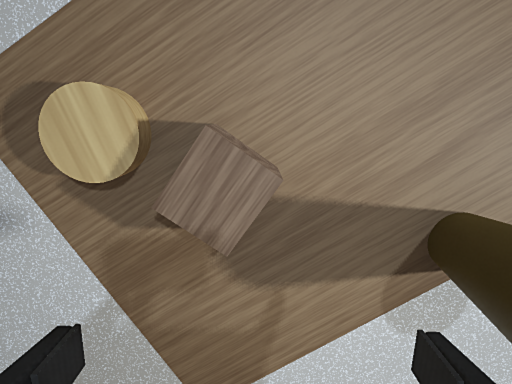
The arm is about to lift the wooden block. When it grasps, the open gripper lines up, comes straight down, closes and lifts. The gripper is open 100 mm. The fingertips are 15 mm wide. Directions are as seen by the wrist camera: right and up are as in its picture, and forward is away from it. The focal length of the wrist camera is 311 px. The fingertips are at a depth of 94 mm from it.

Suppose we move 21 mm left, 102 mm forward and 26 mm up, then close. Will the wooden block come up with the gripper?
No

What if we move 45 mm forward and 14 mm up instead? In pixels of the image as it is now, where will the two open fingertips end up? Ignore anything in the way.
(140, 262) and (363, 266)

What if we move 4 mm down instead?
(83, 358) and (413, 363)

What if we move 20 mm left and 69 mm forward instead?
(117, 279) and (308, 283)

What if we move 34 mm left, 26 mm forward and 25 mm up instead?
(31, 246) and (292, 251)

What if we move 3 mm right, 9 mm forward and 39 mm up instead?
(108, 212) and (409, 218)
